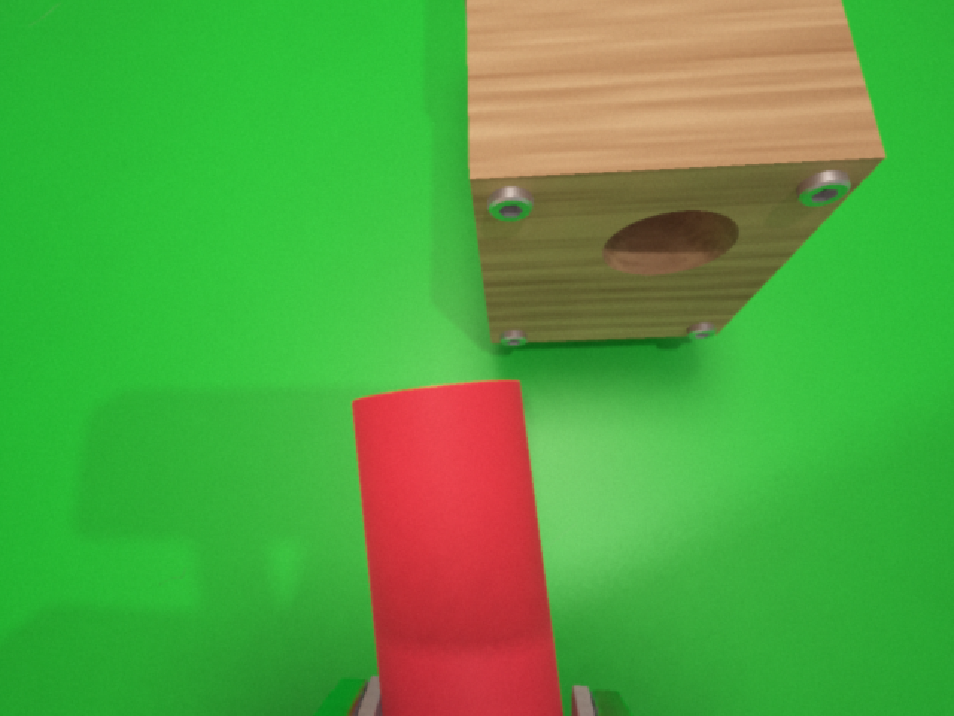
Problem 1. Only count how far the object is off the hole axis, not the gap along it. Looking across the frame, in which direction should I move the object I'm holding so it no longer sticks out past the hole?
To the right.

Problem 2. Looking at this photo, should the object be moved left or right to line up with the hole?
It should be moved right.

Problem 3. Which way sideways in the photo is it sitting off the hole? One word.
left

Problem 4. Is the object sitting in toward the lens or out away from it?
in

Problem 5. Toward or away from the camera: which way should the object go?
Away from the camera

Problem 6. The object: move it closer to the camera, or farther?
Farther

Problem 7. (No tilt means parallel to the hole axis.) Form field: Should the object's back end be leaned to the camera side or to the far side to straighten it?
The back end should be leaned 13° to the camera side.

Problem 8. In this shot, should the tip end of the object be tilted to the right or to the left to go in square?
It should be tilted to the right.
